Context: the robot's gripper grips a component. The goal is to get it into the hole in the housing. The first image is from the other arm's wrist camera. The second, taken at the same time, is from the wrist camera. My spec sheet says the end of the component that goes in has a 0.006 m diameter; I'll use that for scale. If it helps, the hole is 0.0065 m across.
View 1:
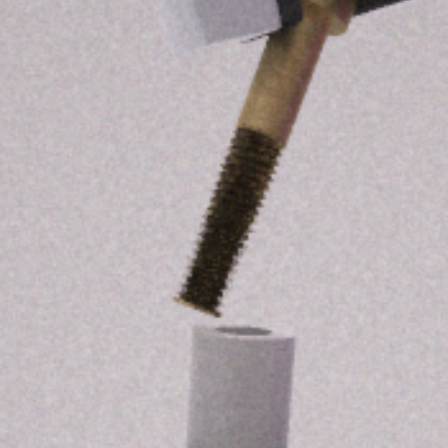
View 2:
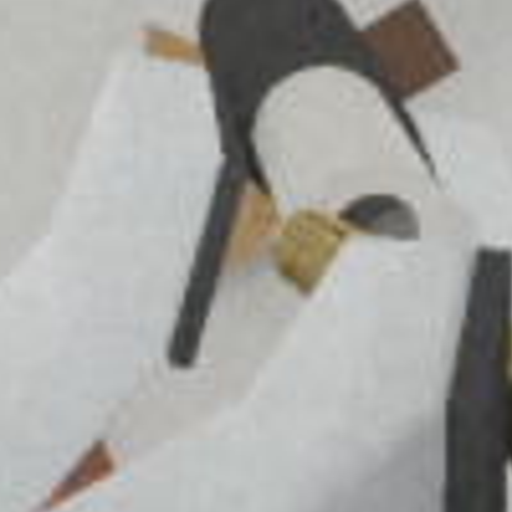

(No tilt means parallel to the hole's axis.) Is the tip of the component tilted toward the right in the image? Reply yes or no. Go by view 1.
no
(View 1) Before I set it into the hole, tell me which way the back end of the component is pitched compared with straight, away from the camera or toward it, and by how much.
Away from the camera by 7°
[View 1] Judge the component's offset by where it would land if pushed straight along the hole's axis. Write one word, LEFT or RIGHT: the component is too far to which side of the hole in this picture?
LEFT
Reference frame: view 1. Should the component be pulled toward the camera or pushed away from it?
pushed
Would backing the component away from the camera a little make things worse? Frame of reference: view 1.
No
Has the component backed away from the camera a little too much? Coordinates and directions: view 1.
No
